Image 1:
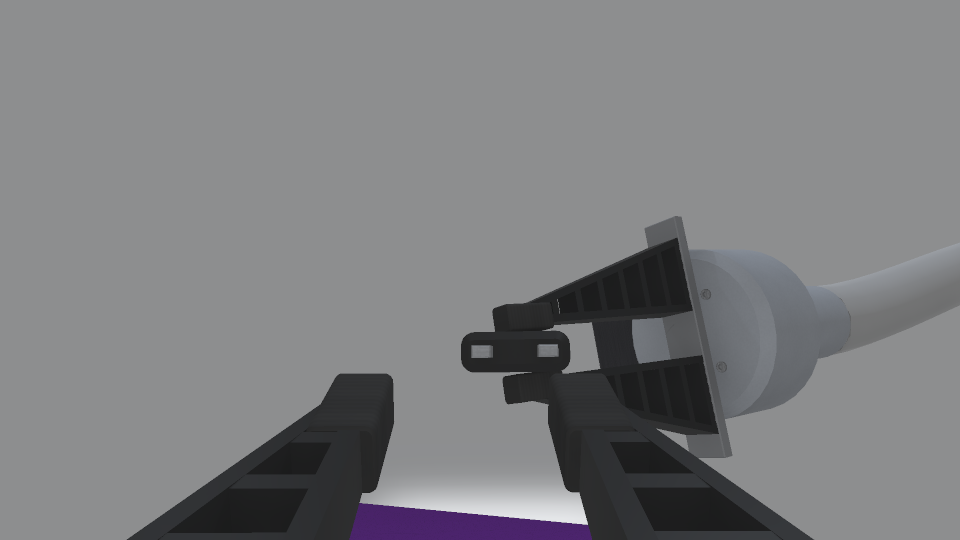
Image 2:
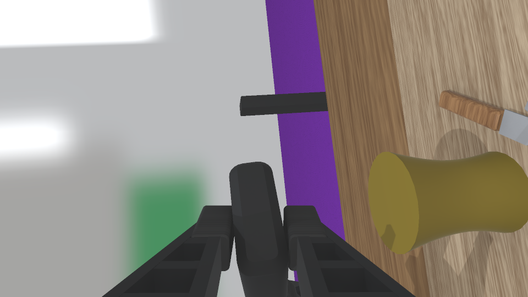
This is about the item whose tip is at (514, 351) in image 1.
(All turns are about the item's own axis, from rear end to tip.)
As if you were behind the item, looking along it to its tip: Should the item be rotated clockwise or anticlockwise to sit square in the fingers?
Clockwise
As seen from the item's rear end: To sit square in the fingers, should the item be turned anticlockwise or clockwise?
Clockwise
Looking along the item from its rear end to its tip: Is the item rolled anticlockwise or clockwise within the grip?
Anticlockwise
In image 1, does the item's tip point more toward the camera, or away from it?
Toward
